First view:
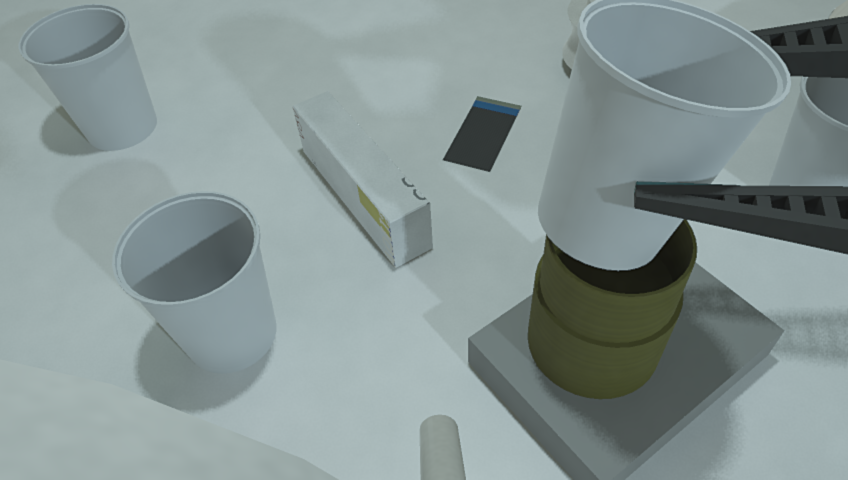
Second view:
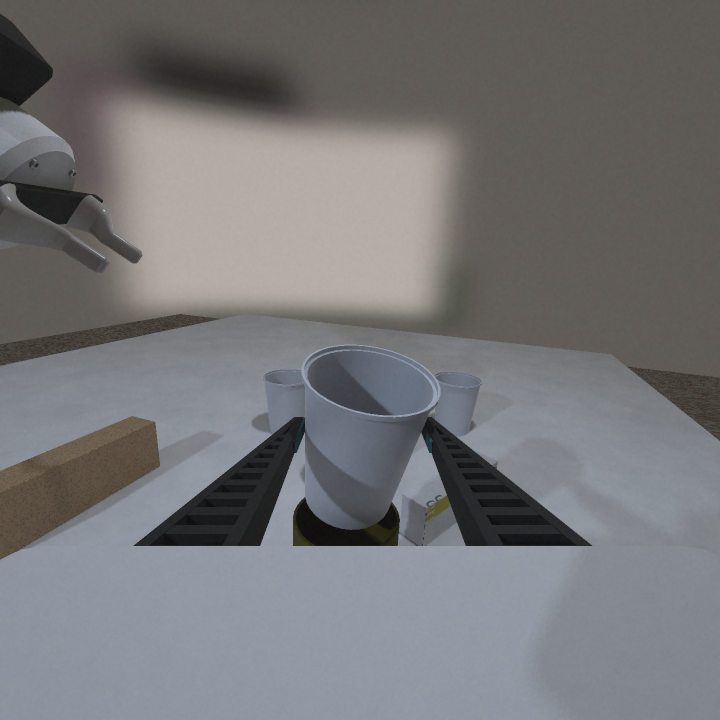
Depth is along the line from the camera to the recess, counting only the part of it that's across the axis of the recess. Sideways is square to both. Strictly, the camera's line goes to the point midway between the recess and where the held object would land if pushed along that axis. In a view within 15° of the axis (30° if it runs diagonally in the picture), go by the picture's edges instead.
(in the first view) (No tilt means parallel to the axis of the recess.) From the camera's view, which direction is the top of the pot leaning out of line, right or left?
Right
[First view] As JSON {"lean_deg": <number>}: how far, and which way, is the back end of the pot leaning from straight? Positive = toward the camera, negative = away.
{"lean_deg": -9}
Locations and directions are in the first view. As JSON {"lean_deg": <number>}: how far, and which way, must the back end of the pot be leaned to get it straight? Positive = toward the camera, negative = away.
{"lean_deg": 9}
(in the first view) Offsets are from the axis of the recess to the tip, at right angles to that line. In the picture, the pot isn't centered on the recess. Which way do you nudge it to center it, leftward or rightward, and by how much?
Rightward, 8.3 mm
